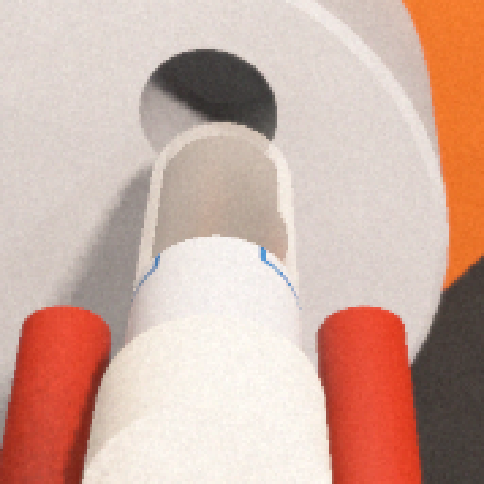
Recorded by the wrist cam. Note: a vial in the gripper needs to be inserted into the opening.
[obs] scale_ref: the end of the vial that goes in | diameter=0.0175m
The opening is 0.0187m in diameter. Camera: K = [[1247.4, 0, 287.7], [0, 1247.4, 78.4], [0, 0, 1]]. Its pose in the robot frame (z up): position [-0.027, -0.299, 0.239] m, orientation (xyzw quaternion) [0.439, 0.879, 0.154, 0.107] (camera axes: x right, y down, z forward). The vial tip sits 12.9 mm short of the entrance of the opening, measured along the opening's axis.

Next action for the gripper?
Swing the vial's tail end 5° to the left, pivoting on its leading end. Move the vial 4 mm to the left and 3 mm toward the viewer. Then push it straight in.
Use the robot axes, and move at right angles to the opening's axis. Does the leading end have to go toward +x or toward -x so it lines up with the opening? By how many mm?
-x, 1 mm
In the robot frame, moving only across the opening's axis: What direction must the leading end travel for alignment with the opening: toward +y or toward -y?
-y
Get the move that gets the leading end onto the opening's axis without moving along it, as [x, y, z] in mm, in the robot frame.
[-1.2, -4.7, 0.0]
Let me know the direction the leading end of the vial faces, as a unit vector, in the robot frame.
[0.03, -0.08, -1.00]
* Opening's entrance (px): (208, 114)
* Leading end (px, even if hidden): (221, 182)
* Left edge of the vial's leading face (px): (160, 169)
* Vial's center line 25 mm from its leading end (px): (216, 290)
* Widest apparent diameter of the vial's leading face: 125 px
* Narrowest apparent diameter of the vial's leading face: 111 px
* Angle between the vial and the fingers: 20°
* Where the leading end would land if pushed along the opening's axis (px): (231, 140)
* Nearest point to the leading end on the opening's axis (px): (196, 154)
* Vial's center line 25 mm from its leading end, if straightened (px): (197, 286)
